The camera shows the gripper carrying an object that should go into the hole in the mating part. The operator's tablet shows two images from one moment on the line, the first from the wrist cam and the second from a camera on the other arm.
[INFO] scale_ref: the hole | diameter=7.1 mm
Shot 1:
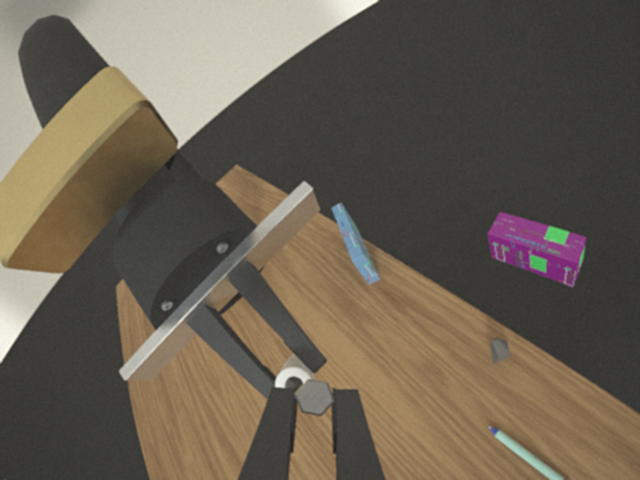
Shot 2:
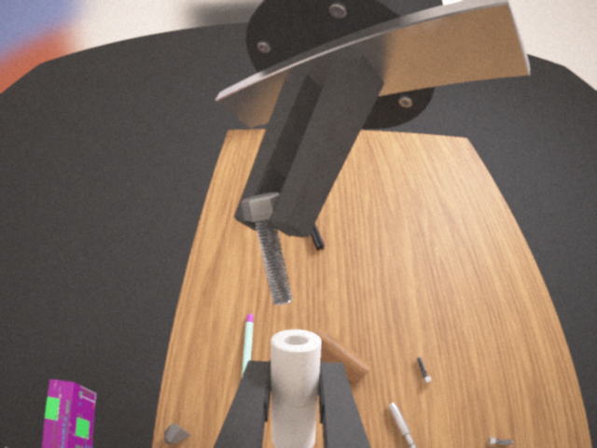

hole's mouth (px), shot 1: [293, 385]
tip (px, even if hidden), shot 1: [311, 394]
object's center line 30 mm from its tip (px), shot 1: [314, 397]
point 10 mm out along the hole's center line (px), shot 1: [291, 391]
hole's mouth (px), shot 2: [295, 339]
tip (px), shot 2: [282, 300]
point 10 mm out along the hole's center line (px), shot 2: [296, 306]
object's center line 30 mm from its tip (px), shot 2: [260, 198]
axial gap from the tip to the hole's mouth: 10 mm
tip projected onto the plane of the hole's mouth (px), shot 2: [282, 330]
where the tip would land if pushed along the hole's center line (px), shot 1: [312, 387]
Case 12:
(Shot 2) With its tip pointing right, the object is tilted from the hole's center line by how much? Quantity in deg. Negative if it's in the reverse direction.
12
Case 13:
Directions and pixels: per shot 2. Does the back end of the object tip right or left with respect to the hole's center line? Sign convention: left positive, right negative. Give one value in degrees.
12
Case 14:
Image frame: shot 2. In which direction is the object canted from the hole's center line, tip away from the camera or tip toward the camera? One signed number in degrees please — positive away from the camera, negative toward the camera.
7
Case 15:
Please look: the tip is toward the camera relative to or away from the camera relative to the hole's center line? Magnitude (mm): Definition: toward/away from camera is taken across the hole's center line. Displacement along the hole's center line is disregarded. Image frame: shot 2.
away, 6 mm
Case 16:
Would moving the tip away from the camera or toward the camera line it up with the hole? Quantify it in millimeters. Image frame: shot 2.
toward, 6 mm
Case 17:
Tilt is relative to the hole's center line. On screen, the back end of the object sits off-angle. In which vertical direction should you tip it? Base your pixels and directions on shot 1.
Down
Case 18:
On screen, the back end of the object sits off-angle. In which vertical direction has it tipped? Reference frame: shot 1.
Up
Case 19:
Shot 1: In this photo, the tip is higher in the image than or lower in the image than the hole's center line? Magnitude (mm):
lower, 1 mm
